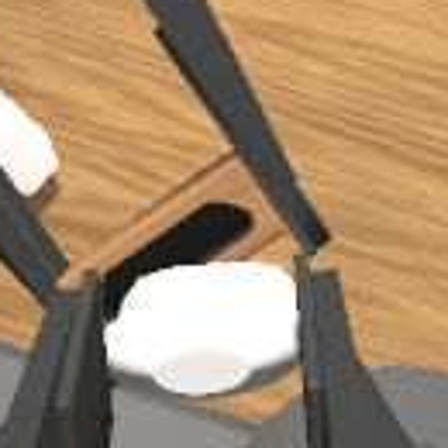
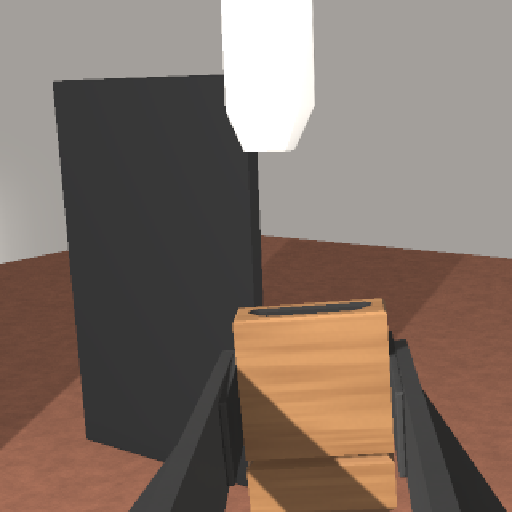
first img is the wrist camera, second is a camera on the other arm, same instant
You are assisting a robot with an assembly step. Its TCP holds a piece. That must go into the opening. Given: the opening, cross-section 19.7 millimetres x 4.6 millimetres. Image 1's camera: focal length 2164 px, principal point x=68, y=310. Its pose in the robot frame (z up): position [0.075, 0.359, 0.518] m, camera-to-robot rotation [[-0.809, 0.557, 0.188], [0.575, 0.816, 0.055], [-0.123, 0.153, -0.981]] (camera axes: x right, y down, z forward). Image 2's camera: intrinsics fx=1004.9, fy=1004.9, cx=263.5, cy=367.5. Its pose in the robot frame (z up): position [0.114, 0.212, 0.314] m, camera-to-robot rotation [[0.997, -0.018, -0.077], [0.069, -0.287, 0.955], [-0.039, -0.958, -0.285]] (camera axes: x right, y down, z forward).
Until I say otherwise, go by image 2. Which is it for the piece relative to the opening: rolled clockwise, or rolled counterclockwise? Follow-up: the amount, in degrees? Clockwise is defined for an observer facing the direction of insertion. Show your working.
Across its leading end, its midline runs from x=242, y=152 to x=291, y=150
Matched to the opening, that would run from x=237, y=152 to x=296, y=150
So it's rolled about 30° clockwise
=> 30 deg clockwise
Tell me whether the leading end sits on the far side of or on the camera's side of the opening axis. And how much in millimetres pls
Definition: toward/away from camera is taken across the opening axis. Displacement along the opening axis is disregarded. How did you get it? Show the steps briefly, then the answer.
Leading end at x=266, y=151, opening at x=309, y=309
Gap along the axis ≈ 26.1 mm
Pushed straight in, it lands at x=280, y=308
Its miss has a component of 3.1 px away from the camera
Scale that way ≈ 1.39 px/mm
Offset = 3.1 / 1.39 = 2.2 mm
=> 2.2 mm to the far side
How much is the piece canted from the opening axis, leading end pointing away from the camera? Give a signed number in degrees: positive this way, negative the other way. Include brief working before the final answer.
If it were straight, the piece would be seen about 85° from end-on
It's seen about 89° from end-on
Its tail end leans 89 - 85 = 4° away from the camera, so its leading end points towards the camera
=> -4
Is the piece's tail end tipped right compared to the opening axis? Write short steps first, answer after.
Leading end at x=266, y=151
20 mm back along its center line: x=262, y=21
If it were straight, that would be at x=256, y=20
The difference has a component of 6.1 px right
At about 6.4 px/mm, that's 6.1 / 6.4 = 1.0 mm
Its tail end leans asin(1.0 / 20) = 3° that way, so its leading end points left
=> yes
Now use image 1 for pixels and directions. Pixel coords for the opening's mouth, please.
x=170, y=258
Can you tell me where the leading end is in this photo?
x=211, y=271
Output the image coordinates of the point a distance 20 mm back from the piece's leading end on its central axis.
x=207, y=311
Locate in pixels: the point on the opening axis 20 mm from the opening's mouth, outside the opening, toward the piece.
x=162, y=277
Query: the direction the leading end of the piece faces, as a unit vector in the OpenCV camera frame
[0.08, -0.20, 0.98]
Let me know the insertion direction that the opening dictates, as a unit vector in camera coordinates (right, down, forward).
[0.09, -0.12, 0.99]
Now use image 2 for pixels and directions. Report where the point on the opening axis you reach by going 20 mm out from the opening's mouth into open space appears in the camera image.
x=300, y=188
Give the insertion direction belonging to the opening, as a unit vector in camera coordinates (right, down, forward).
[0.09, 0.95, 0.29]
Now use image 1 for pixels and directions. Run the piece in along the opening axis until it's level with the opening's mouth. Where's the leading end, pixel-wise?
x=217, y=246
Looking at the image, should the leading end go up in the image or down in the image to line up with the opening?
down
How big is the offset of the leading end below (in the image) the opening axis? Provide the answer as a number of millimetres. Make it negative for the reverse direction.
-1.3
